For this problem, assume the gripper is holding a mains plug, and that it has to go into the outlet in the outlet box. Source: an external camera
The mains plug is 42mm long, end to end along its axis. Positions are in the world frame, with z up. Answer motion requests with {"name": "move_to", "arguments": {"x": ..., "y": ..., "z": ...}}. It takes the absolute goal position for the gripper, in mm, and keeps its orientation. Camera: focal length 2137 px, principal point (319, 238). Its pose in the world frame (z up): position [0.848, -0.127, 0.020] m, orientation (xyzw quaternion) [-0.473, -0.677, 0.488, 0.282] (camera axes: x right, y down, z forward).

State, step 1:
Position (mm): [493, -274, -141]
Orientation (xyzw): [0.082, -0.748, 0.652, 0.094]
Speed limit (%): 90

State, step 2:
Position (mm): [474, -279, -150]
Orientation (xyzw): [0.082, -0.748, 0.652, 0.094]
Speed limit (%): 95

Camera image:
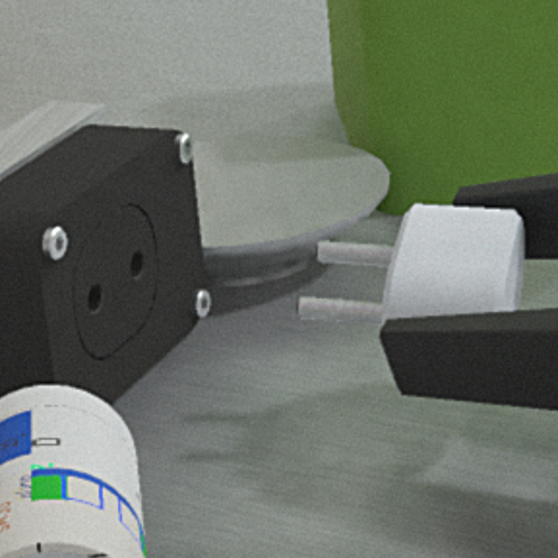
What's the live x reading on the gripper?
474 mm

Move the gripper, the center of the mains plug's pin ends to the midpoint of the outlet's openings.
{"name": "move_to", "arguments": {"x": 474, "y": -324, "z": -155}}
